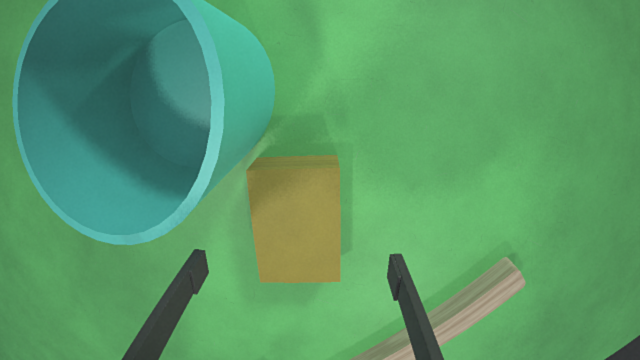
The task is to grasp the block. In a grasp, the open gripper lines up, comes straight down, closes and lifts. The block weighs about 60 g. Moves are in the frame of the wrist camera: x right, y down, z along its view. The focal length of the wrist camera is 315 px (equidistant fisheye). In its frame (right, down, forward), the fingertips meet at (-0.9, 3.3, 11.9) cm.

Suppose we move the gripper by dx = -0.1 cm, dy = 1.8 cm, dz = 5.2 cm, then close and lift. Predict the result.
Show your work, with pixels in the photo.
Open fingertips: (238, 269) and (365, 271)
Their height above the table: 1.5 cm
Way in: clear.
The fingers overlap it by 1.0 cm from their tips.
Width at the pads: 4.2 cm
Once gripped, the pads press on it head-on.
Weight: about 60 g
Center of mass: (298, 220), 3.0 cm horizontally from the middle of where it's gripped
The pads can hold that.
Answer: It's held firmly, and lifts cleanly.
